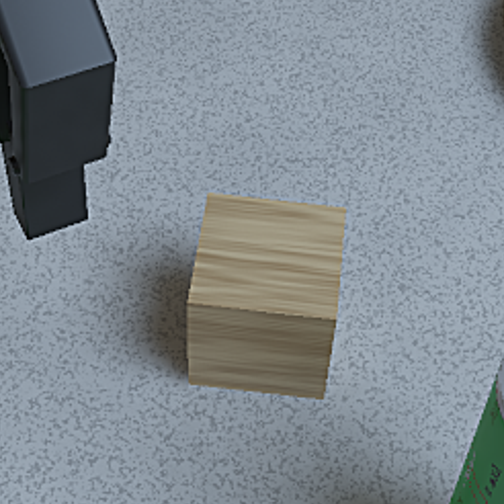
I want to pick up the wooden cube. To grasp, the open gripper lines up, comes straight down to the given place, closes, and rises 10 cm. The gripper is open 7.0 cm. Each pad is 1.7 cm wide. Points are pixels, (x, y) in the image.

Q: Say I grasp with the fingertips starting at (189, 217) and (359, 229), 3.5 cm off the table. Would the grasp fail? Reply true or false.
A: false
